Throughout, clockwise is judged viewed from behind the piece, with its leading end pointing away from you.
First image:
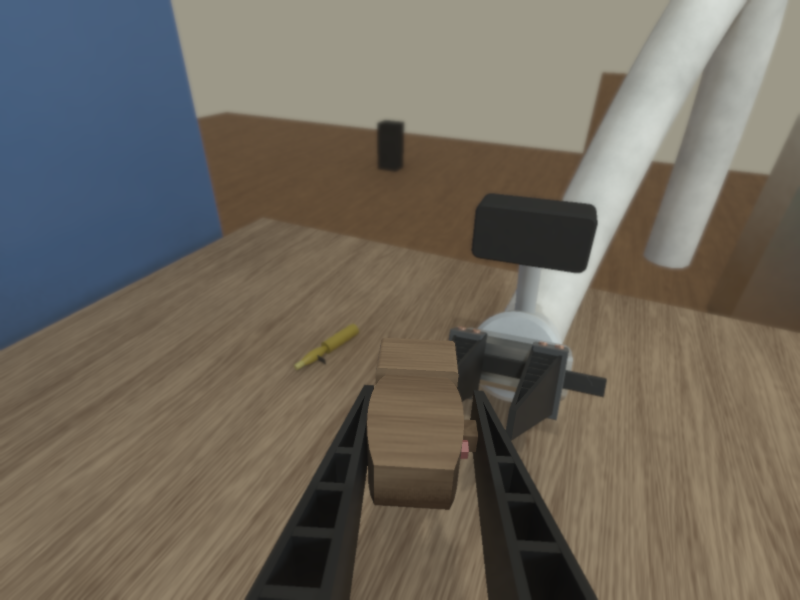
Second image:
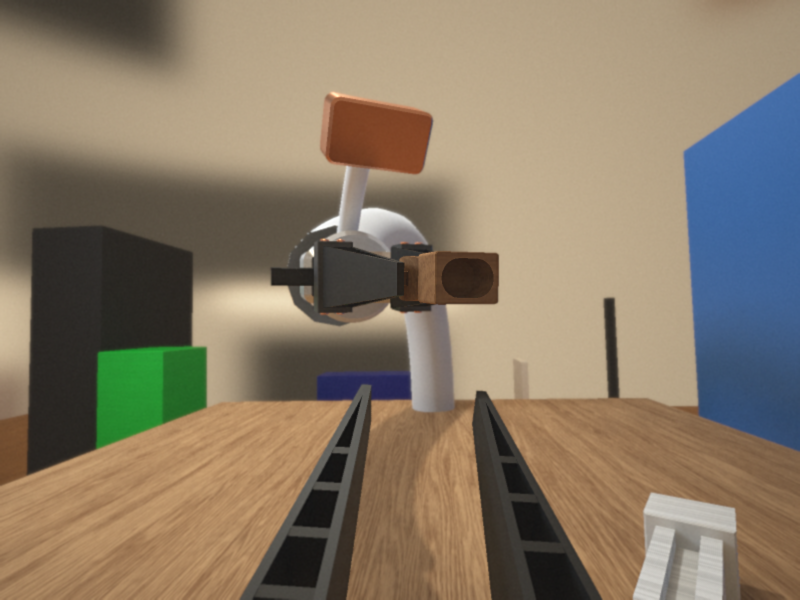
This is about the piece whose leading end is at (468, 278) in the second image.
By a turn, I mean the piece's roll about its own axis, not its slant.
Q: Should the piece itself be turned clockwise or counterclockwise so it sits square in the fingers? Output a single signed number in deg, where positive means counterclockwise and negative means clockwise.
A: 0.0
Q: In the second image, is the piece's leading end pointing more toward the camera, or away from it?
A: toward
